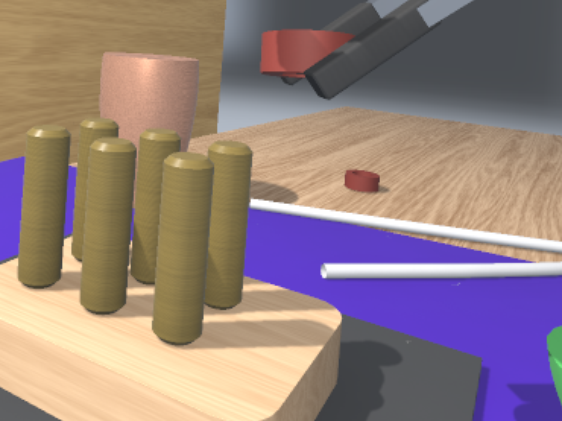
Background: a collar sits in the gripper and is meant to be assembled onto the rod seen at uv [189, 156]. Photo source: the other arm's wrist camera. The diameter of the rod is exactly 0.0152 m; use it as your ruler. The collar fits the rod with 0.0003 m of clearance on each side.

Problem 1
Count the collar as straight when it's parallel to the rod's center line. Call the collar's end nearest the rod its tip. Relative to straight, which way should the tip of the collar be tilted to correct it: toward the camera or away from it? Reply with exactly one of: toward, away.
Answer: away

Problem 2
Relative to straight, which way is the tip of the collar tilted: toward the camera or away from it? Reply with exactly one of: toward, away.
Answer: toward

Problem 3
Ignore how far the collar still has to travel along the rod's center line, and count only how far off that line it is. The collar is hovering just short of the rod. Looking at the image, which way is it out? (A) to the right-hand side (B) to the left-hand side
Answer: A

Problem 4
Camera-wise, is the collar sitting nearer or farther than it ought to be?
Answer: nearer
